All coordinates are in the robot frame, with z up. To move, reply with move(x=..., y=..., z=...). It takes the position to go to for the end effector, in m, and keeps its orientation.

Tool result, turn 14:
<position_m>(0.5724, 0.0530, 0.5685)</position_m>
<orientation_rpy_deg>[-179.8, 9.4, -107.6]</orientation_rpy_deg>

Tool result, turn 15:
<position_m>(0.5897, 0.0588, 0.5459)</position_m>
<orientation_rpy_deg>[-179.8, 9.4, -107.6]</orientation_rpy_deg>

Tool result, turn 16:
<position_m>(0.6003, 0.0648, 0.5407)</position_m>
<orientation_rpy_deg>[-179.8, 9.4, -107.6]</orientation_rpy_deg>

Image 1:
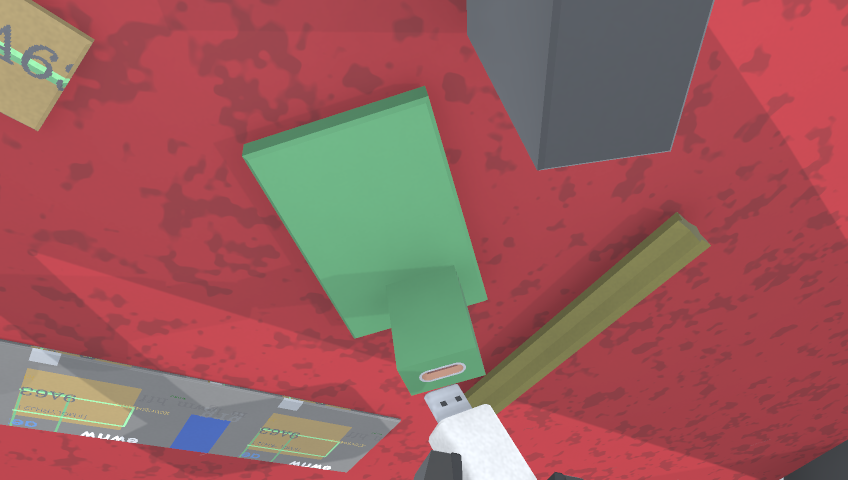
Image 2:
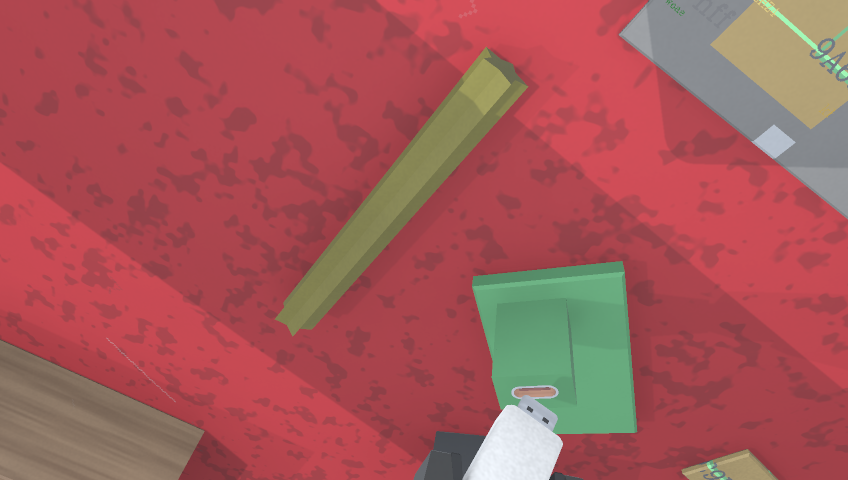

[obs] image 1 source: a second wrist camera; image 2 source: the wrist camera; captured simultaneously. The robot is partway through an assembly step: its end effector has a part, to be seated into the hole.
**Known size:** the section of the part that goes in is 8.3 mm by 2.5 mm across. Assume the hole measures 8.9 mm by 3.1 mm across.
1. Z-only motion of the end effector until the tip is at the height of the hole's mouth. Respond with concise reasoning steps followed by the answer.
Now at (0.6003, 0.0648, 0.5407)
Move by (0.0000, 0.0000, -0.0040)
x: 0.6003 + 0.0000 = 0.6003
y: 0.0648 + 0.0000 = 0.0648
z: 0.5407 - 0.0040 = 0.5367
Final answer: move(x=0.6003, y=0.0648, z=0.5367)
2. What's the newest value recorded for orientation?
[-179.8, 9.4, -107.6]
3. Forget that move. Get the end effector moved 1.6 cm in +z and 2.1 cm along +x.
move(x=0.6213, y=0.0648, z=0.5567)
